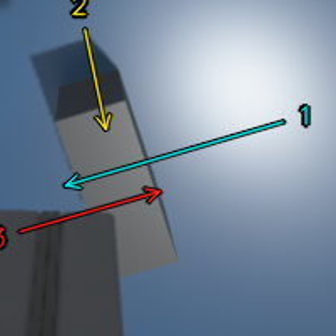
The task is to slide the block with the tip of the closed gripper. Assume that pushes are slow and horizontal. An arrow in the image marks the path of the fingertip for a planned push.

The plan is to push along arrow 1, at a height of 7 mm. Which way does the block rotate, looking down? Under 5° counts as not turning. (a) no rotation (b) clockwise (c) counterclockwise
b
